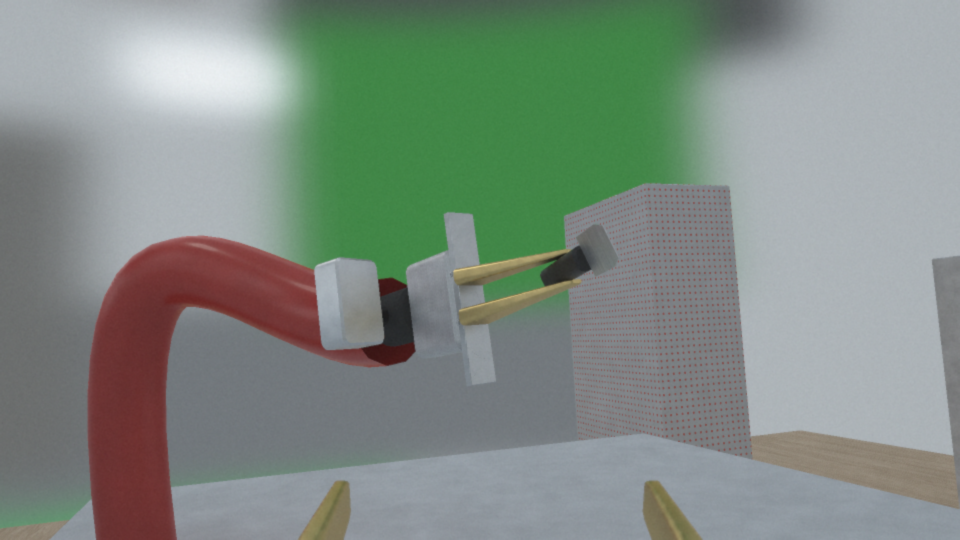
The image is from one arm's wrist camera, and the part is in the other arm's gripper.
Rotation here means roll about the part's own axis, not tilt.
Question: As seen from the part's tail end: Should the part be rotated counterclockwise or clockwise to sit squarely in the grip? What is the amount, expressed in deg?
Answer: 18° counterclockwise
